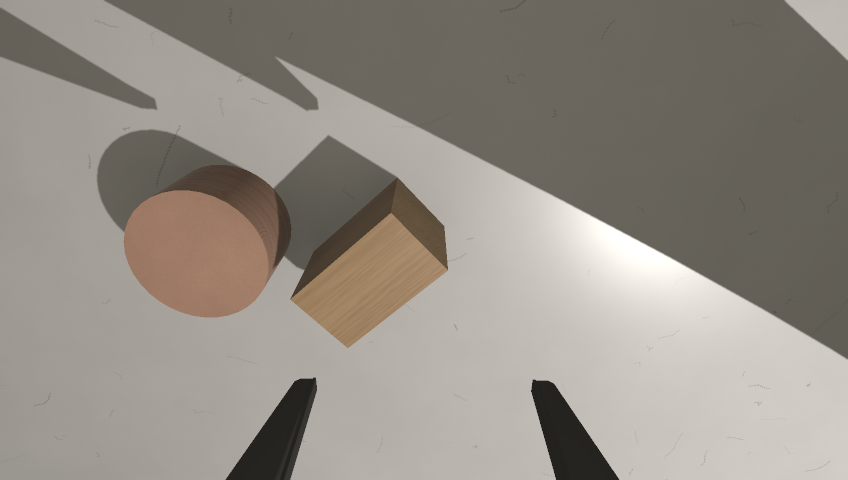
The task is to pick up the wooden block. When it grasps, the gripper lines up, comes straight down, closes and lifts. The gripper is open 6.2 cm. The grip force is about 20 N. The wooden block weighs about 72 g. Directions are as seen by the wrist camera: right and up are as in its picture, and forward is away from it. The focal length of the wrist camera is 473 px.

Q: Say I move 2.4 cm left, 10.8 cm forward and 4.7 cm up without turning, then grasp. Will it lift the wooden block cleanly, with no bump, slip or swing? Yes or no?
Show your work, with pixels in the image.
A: Open fingertips: (317, 229) and (437, 230)
Their height above the table: 1.2 cm
Way in: a finger hits the wooden block at (439, 260).
Answer: No

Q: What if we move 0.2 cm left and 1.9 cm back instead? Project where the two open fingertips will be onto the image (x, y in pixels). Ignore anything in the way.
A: (293, 406) and (542, 408)

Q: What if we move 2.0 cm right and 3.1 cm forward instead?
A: (392, 357) and (568, 358)

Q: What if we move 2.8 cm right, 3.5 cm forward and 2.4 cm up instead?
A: (415, 289) and (585, 290)

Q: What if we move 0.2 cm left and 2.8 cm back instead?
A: (280, 420) and (550, 422)
